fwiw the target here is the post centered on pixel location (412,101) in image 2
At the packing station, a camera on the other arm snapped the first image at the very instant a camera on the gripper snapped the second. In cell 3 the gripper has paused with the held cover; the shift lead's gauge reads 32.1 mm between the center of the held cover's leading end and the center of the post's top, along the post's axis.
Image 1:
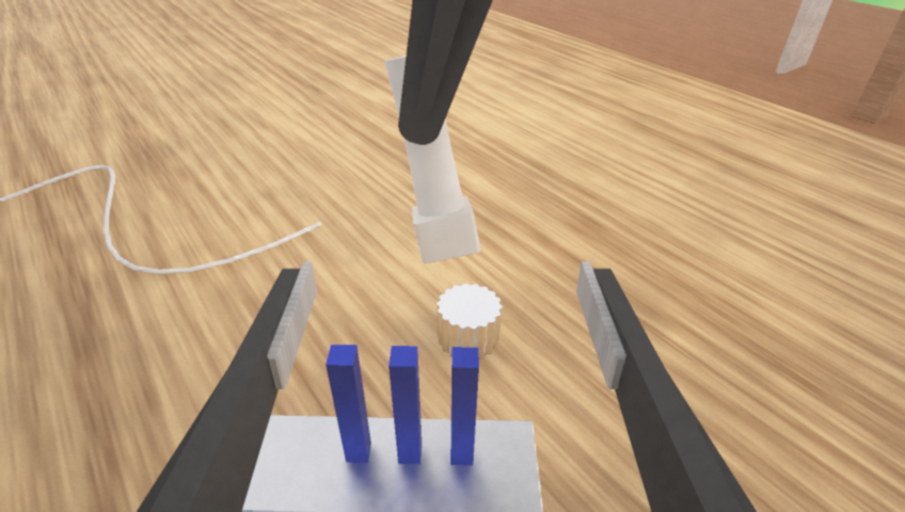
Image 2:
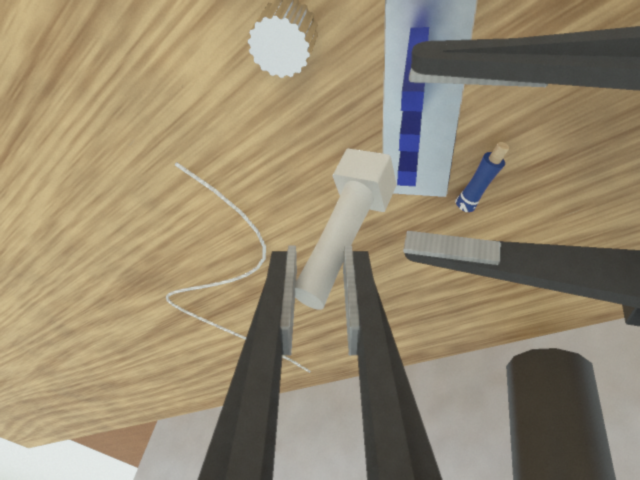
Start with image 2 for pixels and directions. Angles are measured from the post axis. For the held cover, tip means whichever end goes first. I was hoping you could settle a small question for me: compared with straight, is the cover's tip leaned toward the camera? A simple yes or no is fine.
Yes

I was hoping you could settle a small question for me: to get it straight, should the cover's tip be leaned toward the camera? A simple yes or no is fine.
No

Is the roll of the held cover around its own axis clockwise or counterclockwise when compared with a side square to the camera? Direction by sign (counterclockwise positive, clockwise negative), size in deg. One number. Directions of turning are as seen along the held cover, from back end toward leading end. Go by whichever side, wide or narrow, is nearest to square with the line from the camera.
+27

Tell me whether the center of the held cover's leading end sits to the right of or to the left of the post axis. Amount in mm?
10.4 mm left

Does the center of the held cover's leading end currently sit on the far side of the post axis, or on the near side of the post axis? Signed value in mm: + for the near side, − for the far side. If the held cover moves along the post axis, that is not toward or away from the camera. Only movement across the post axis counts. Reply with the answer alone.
-6.1

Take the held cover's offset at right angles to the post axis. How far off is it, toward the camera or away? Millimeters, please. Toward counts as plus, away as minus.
-6.1 mm

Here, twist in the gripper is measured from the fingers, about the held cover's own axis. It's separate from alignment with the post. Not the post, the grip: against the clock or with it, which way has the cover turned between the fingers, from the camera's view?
against

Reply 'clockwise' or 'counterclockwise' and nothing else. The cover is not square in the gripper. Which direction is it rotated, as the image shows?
counterclockwise

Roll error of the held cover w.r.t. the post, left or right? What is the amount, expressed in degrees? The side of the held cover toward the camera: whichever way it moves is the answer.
8° left

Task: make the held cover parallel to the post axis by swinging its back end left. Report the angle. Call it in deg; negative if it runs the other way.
-14

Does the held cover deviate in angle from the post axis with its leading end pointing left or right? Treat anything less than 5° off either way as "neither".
Right

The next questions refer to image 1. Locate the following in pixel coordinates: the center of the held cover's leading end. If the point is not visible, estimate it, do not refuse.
[449, 248]

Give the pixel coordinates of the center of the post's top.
[465, 357]

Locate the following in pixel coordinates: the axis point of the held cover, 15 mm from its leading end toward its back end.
[438, 196]

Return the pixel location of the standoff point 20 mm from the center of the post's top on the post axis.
[467, 308]

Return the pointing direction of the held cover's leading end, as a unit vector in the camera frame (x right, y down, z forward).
[0.19, 0.90, 0.38]

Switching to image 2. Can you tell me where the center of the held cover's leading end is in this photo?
[372, 167]

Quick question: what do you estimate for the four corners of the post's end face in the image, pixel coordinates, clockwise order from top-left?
[401, 91], [424, 91], [422, 111], [400, 110]

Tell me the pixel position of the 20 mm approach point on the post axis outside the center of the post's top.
[408, 134]

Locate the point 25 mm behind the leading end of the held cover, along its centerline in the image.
[342, 227]

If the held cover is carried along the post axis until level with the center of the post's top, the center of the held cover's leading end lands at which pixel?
[381, 112]

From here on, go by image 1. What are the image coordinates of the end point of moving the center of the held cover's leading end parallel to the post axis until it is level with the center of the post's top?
[448, 329]

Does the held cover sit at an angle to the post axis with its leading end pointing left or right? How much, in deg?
12° right

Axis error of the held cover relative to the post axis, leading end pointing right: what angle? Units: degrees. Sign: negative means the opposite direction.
+12
